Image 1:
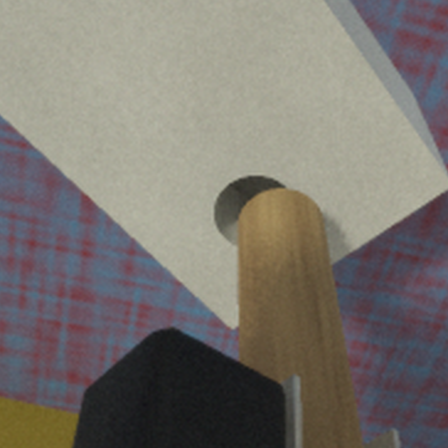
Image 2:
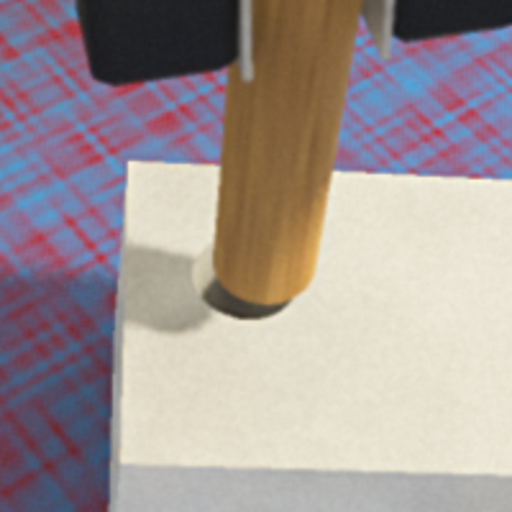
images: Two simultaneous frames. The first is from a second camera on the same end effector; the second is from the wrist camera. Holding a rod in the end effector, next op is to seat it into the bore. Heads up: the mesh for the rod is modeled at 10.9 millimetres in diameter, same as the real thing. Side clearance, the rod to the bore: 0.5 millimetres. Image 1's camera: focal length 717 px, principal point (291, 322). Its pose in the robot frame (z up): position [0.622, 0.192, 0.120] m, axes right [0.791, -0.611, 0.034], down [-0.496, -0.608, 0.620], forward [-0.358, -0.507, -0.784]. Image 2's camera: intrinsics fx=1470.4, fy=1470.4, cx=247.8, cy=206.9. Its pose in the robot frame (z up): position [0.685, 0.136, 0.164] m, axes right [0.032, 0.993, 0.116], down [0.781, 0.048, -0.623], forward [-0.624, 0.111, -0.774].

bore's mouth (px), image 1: (256, 214)
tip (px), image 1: (280, 226)
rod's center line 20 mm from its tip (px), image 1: (290, 332)
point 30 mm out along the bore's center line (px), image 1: (254, 358)
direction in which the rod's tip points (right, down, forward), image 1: [-0.06, -0.65, 0.76]
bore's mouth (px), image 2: (245, 276)
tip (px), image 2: (264, 261)
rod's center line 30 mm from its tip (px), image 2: (290, 57)
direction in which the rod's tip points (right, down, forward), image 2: [-0.07, 0.63, 0.78]
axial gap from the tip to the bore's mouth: 9 mm
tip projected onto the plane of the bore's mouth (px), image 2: (254, 311)
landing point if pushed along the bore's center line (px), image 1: (279, 191)

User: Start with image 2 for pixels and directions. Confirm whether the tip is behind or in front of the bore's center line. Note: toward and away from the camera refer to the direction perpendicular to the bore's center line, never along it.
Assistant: in front

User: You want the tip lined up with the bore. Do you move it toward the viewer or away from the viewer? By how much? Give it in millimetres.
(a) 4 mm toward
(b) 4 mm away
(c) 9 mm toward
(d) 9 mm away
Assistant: b

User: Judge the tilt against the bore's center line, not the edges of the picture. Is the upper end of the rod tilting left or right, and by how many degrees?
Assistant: Left, 2.8 degrees

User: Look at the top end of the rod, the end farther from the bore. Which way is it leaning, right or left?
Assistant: Left

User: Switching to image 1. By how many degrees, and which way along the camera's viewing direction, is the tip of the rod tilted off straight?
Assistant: 2.3° toward the camera
